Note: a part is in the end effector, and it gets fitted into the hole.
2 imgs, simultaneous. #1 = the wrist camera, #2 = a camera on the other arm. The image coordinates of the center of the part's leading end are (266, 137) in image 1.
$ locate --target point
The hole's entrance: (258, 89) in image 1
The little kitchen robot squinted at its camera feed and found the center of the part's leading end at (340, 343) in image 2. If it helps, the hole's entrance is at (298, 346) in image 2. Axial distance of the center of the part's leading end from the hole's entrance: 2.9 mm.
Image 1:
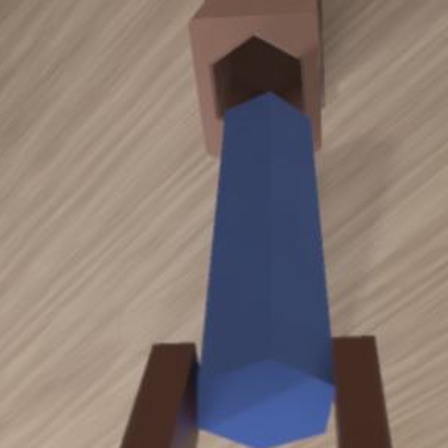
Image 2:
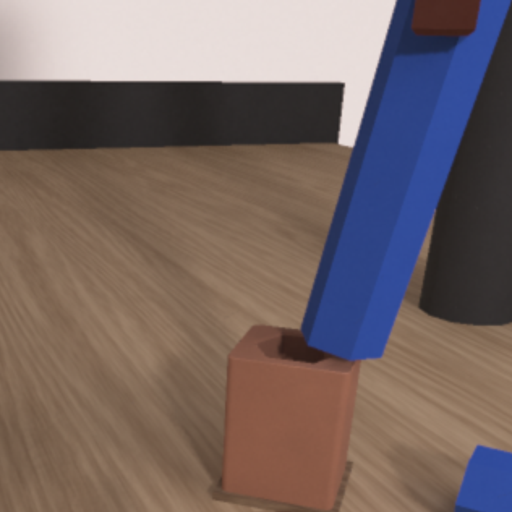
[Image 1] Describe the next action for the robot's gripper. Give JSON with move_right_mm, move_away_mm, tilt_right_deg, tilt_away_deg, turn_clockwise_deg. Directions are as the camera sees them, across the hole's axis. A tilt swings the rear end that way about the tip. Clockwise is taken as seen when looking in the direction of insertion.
{"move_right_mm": -5.2, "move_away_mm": -14.3, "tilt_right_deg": -4, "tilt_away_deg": -9, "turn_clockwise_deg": -9}

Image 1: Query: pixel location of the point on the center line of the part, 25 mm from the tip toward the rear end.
(266, 179)

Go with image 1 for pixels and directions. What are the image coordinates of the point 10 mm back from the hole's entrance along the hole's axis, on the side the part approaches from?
(256, 98)

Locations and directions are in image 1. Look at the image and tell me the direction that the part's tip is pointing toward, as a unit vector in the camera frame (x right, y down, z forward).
[-0.03, -0.70, 0.71]

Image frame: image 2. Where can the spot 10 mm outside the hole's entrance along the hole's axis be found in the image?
(300, 320)

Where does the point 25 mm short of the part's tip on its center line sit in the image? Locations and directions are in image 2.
(361, 277)

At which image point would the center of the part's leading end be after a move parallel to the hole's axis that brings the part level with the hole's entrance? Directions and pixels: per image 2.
(339, 350)

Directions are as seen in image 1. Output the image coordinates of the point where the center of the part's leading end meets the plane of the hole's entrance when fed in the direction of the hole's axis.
(266, 134)

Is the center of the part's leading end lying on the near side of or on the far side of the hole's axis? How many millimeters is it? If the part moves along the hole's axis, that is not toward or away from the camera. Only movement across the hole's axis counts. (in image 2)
0.5 mm to the near side
